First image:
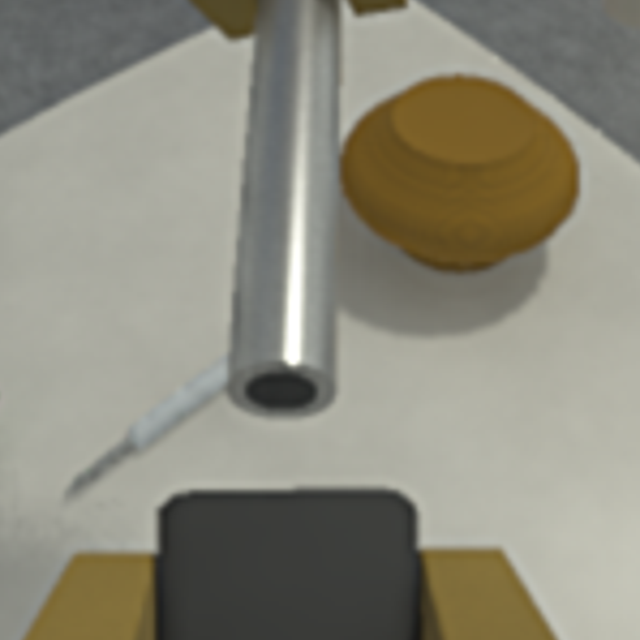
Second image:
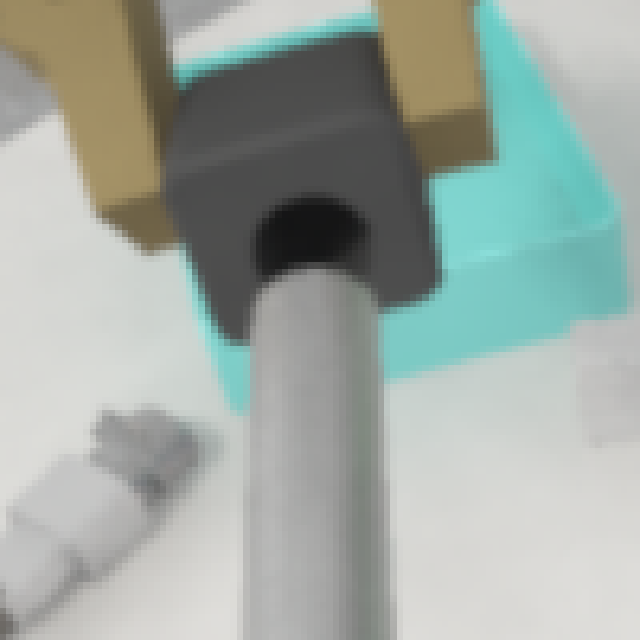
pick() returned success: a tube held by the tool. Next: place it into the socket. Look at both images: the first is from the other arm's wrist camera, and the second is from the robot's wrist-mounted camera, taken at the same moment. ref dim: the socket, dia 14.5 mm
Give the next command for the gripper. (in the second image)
Tilt the tube's back end 8° towards the camera, pivoting on its tip. Then guide it straight in.
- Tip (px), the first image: (281, 391)
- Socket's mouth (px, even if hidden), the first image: (283, 528)
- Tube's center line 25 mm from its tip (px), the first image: (287, 240)
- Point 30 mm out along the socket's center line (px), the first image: (281, 309)
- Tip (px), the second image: (315, 321)
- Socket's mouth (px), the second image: (313, 250)
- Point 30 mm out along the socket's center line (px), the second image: (314, 374)
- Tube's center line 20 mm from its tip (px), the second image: (316, 437)
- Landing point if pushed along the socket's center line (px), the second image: (315, 250)
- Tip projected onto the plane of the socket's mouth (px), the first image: (282, 528)
